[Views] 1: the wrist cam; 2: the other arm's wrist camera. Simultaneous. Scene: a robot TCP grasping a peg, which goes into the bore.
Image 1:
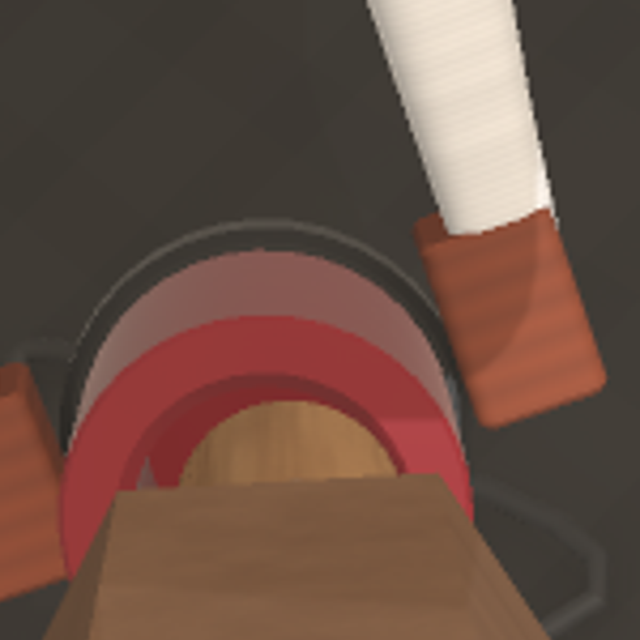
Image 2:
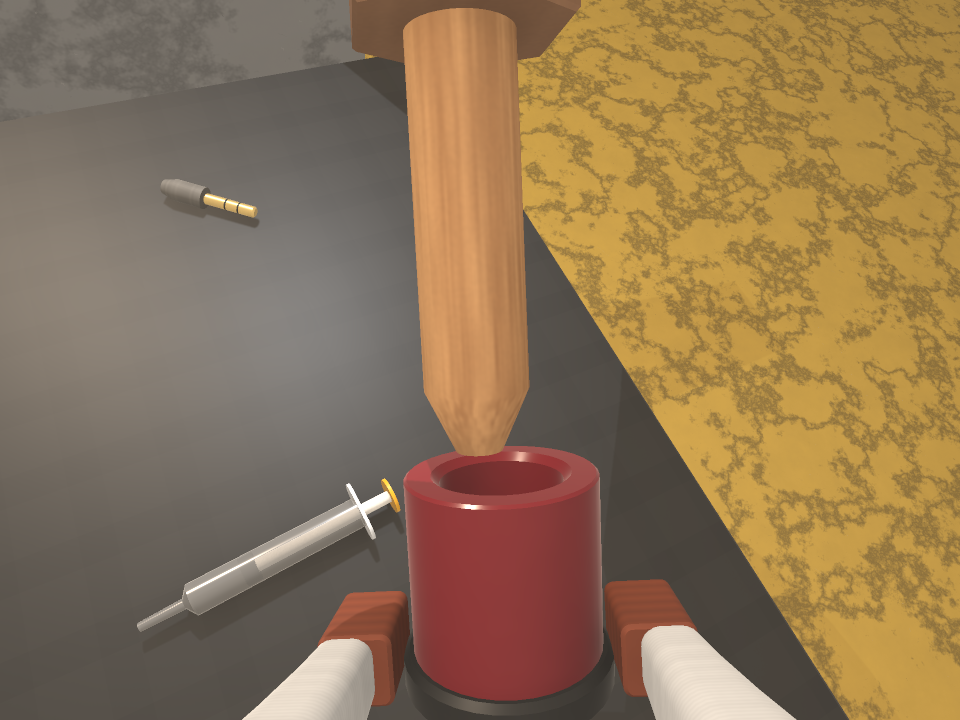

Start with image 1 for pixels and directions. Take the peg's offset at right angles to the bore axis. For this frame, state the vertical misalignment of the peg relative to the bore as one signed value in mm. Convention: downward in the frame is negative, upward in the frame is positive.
+3.7 mm
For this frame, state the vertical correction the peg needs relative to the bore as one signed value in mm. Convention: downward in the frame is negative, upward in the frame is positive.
-3.7 mm
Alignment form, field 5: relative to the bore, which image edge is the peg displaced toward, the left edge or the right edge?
Right edge
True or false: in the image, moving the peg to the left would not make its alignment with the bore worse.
True
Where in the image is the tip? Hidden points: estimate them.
(288, 479)
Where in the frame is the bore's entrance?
(265, 520)
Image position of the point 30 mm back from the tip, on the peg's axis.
(291, 610)
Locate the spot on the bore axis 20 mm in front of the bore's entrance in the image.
(264, 605)
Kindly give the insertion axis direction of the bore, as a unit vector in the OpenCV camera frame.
[-0.01, -0.26, 0.97]
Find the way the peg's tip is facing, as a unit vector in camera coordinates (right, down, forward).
[-0.01, -0.26, 0.97]
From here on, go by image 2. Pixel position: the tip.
(479, 449)
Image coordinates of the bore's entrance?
(500, 471)
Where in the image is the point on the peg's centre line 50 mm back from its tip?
(460, 57)
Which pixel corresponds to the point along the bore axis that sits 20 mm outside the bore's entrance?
(494, 328)
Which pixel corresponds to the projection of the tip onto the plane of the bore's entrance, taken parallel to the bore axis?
(481, 478)
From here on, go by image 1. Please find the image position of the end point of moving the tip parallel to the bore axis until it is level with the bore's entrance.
(288, 464)
